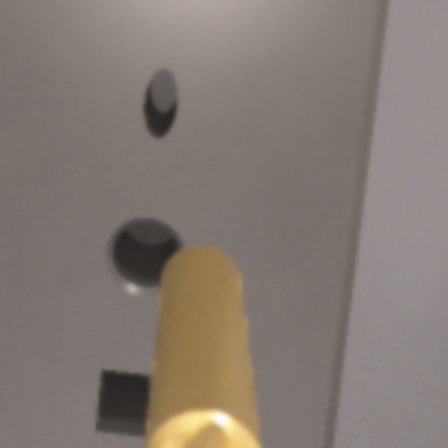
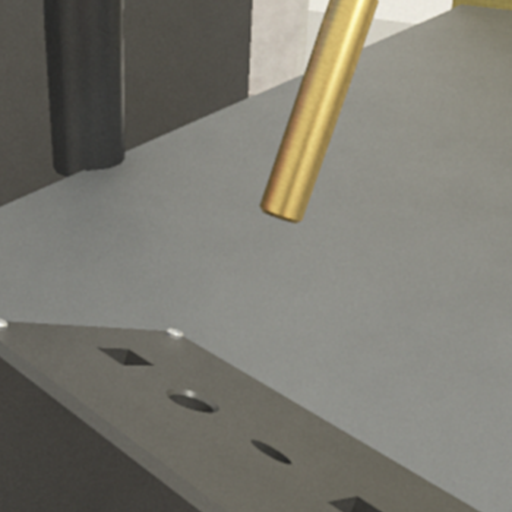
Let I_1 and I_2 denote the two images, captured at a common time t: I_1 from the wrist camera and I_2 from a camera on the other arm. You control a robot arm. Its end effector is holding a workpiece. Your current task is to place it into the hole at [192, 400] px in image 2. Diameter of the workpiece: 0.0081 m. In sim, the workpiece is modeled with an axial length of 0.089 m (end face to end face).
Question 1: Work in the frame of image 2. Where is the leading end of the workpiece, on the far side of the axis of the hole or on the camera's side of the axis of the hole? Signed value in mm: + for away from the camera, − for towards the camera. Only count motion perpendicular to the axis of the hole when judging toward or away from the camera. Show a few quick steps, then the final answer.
Image 2: leading end at (279, 217), hole at (192, 400)
Image 1: leading end at (201, 280), hole at (145, 256)
Let g be the gap along the axis, d the offset away from image 2's camera, and s the offset to the right in image 2
s ≈ 4.4 mm
In image 2 it looks 35.7 mm out along the axis: 0.95 g + 0.31 d = 35.7
In image 1 it looks 6.0 mm across the axis (right is positive): -0.74 d - 0.67 s = 6.0
Solving: g = 41.5 mm, d = -12.1 mm
So: -12.1
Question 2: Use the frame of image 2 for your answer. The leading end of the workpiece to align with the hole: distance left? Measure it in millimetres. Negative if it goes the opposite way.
4.4
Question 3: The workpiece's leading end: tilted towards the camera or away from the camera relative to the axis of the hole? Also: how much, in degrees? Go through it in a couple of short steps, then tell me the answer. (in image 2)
If it were straight, the workpiece would be seen about 86° from end-on
It's seen about 86° from end-on
Its tail end leans 86 - 86 = 0°
So: 0°
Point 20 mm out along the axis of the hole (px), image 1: (138, 305)
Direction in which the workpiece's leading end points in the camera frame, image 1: [0.07, -0.12, 0.99]
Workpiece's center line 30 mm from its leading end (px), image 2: (337, 49)
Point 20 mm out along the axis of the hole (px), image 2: (223, 309)
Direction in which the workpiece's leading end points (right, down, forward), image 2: [-0.32, 0.92, 0.23]
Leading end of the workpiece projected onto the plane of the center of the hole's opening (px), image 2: (207, 426)
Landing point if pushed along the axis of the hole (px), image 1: (200, 185)
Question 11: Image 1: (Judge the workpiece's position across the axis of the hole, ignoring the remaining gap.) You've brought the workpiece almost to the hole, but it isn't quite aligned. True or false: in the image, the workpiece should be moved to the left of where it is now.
True
